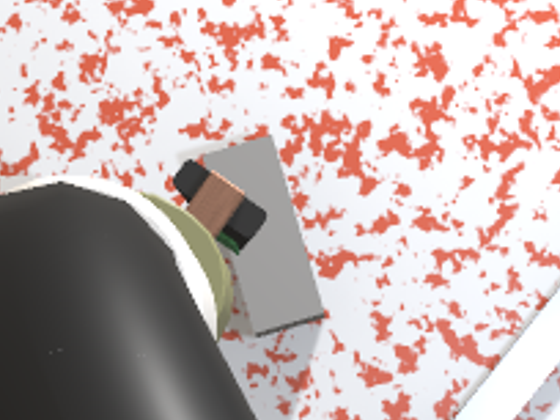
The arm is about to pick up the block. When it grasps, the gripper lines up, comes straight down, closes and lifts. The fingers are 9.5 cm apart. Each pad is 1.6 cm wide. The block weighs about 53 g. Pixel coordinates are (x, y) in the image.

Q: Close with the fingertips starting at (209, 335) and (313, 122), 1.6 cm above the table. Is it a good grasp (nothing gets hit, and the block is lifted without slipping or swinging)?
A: Yes
